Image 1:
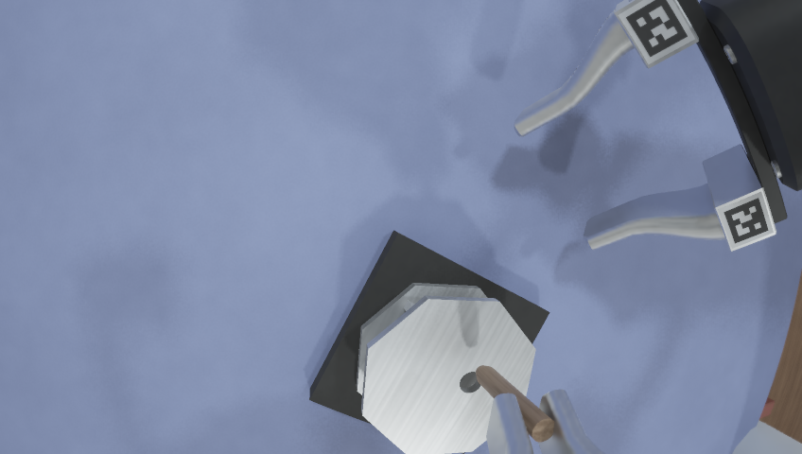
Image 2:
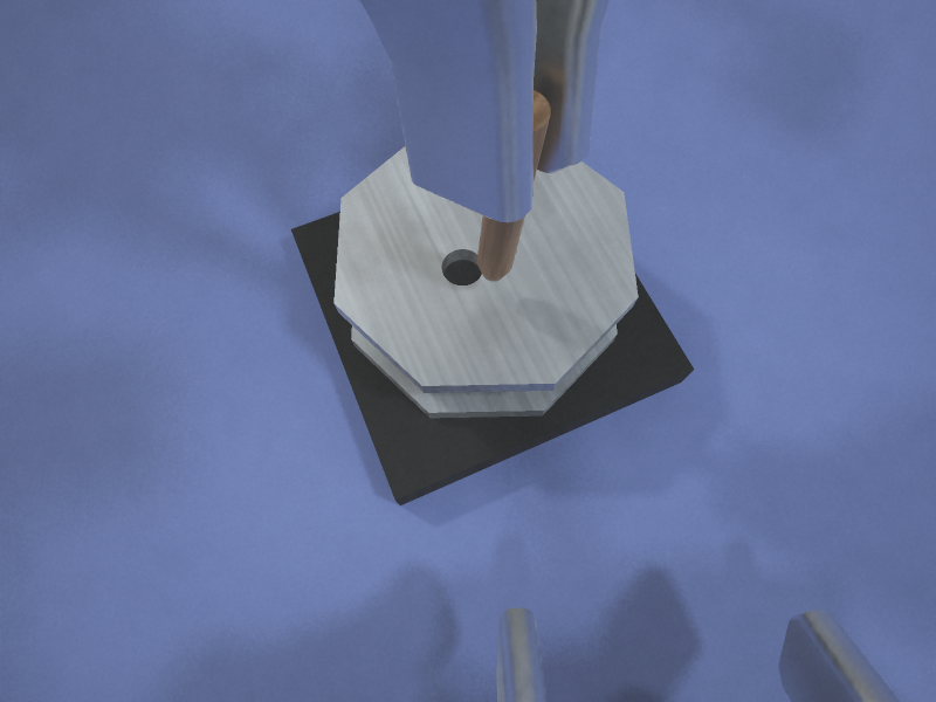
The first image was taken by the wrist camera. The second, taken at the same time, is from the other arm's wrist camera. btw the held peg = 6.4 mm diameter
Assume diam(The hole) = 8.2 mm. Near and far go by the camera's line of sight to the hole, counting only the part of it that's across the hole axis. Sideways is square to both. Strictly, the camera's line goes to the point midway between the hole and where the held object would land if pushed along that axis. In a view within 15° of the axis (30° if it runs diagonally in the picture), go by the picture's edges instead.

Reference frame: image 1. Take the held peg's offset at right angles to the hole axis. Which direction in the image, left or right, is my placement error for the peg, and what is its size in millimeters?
Right, 5.1 mm
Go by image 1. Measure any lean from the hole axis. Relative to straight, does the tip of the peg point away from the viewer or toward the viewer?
away
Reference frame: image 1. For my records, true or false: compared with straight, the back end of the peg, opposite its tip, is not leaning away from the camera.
True
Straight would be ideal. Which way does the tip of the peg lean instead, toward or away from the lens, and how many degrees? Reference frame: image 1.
Away from the lens, 3.0°
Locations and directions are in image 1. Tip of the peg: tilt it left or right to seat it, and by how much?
Right by 2.3°
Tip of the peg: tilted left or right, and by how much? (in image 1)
Left by 2.3°
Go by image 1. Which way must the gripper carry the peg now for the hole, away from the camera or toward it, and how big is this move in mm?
Away from the camera, 5.8 mm.
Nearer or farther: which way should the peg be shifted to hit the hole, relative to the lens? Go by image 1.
Farther
